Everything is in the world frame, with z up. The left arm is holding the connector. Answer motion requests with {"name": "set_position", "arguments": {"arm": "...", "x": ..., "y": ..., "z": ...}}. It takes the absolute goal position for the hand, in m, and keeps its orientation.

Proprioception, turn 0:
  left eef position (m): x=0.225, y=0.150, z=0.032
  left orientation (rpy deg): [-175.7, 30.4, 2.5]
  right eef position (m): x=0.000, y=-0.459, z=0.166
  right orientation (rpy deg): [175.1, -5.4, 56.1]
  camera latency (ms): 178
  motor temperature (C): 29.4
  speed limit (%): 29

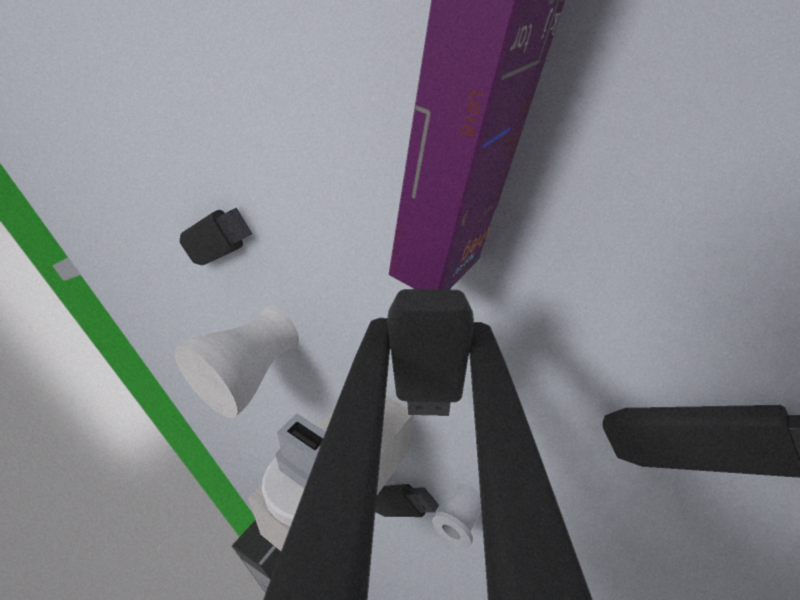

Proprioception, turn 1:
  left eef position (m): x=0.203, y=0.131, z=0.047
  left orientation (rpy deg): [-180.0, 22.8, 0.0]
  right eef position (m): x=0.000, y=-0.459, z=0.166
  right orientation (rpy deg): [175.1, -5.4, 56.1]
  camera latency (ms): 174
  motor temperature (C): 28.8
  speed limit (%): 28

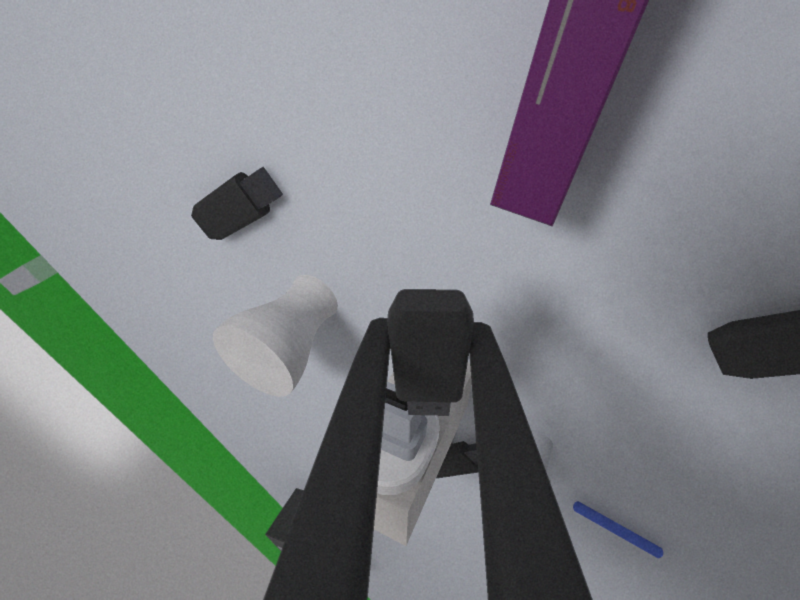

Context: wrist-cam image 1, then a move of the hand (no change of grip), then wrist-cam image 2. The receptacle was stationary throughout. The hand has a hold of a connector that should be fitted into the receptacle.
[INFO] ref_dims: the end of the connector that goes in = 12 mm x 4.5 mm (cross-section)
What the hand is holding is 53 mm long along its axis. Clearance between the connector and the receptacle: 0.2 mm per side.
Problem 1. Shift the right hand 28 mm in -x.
{"name": "set_position", "arguments": {"arm": "right", "x": -0.028, "y": -0.459, "z": 0.166}}
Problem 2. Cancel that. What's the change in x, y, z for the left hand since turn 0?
x=-0.022, y=-0.019, z=0.015
